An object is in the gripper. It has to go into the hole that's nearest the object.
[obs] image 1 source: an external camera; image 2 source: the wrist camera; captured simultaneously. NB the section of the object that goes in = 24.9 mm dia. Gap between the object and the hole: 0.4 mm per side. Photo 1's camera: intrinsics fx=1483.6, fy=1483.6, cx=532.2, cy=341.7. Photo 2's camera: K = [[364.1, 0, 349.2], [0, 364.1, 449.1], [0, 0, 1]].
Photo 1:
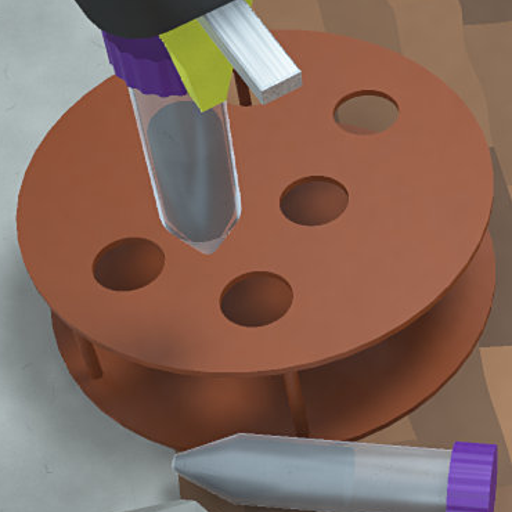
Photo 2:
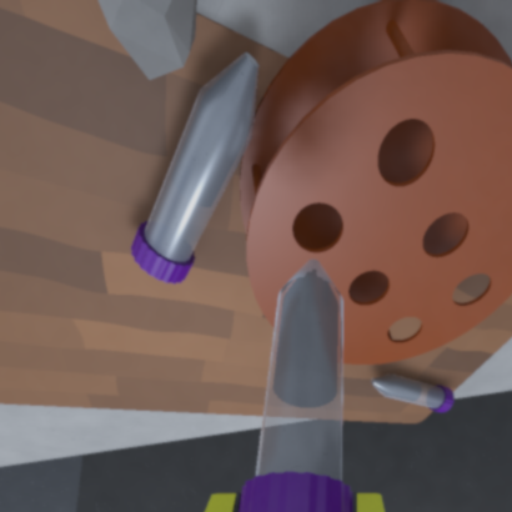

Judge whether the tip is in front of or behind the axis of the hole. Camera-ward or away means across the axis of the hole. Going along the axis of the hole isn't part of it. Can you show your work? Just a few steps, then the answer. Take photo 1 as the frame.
Photo 1: tip at [207, 245], hole at [256, 298]
Photo 2: tip at [313, 266], hole at [318, 229]
Let g be the gap along the axis, d the offset away from photo 1's camera, and s the offset to the right in photo 1
s ≈ -11.5 mm
In photo 1 it looks 19.6 mm out along the axis: 0.65 g + 0.76 d + 0.01 s = 19.6
In photo 2 it looks -5.3 mm across the axis (right is positive): 0.88 d - 0.48 s = -5.3
Solving: g = 44.7 mm, d = -12.3 mm
=> In front
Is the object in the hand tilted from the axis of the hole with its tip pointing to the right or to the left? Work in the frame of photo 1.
Left
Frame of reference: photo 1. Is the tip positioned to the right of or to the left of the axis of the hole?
Left
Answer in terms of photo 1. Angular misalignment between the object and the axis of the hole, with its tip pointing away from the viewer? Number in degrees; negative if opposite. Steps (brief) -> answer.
If it were straight, the object would be seen about 43° from end-on
It's seen about 32° from end-on
Its tail end leans 43 - 32 = 11° toward the viewer, so its tip points away from the viewer
=> 11
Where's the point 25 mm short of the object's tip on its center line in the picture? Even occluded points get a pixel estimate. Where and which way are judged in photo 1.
[199, 202]
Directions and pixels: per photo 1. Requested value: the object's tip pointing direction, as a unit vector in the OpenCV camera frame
[-0.09, 0.47, 0.88]
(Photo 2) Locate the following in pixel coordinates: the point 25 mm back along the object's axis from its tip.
[310, 310]
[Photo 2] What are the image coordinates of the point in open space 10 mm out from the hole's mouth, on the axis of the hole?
[321, 242]
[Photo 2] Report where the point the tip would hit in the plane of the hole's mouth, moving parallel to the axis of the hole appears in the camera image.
[299, 199]
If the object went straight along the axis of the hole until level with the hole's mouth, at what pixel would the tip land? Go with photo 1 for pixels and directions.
[229, 332]
